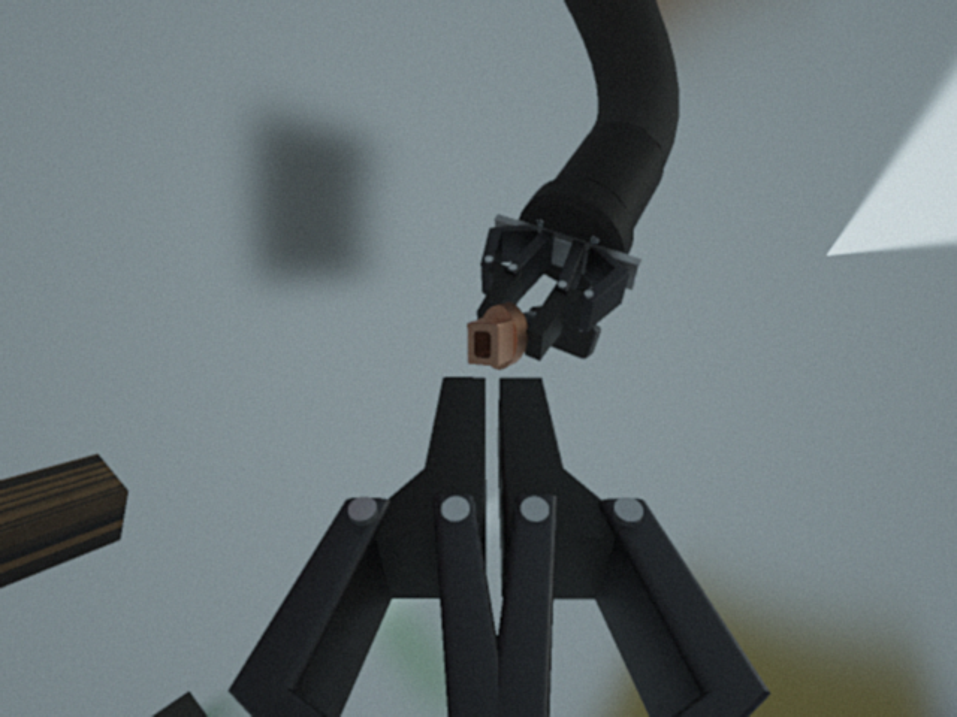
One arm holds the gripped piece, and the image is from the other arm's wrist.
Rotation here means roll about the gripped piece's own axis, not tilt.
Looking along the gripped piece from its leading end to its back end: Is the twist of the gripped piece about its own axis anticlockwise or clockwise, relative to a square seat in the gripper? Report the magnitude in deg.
anticlockwise, 17°
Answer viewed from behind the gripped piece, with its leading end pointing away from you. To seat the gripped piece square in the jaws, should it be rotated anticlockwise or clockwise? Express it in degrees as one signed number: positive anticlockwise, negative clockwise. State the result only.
+17
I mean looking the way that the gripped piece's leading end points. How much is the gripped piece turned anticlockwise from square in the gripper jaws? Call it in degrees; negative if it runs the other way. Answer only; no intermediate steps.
-17
